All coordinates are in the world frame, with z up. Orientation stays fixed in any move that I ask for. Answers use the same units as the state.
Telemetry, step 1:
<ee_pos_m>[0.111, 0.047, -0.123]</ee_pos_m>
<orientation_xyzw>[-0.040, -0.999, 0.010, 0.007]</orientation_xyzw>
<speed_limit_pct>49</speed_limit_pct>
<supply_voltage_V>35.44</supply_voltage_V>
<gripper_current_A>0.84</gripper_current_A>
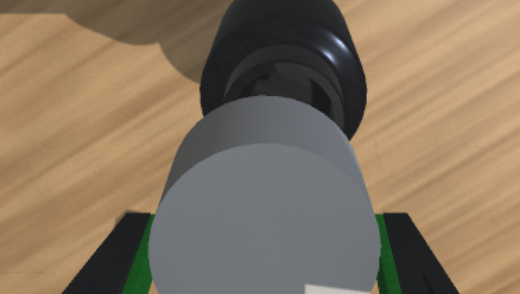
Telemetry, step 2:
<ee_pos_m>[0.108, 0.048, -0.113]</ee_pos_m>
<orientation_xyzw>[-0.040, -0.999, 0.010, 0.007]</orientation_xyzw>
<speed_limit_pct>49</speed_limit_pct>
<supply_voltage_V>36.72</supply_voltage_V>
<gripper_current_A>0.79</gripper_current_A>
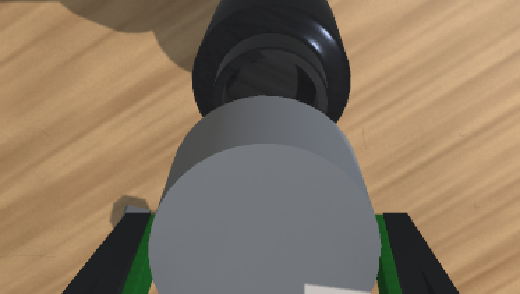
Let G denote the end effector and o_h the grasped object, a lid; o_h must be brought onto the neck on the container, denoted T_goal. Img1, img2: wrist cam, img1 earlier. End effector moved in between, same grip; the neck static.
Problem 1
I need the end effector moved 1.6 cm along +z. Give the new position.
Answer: [0.108, 0.048, -0.097]
